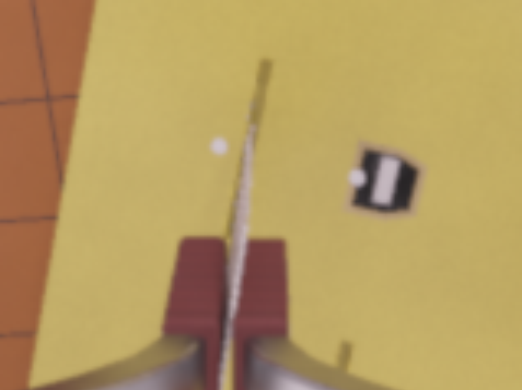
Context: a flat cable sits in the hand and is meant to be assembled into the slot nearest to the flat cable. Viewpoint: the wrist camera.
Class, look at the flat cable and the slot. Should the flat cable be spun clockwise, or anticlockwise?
clockwise
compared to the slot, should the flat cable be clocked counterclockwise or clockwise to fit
clockwise
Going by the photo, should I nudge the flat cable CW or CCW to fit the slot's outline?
Nudge it 3° CW.
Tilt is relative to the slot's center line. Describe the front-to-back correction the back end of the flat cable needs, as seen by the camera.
Leaning away from the camera
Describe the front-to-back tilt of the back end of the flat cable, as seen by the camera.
Leaning toward the camera
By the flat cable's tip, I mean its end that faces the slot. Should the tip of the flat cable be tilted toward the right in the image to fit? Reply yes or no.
yes
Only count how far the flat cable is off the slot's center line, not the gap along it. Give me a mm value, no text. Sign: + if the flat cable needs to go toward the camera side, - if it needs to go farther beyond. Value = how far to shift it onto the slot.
3.2
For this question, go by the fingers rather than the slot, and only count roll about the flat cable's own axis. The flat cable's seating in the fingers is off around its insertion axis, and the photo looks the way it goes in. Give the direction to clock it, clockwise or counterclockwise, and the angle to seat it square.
counterclockwise, 8°
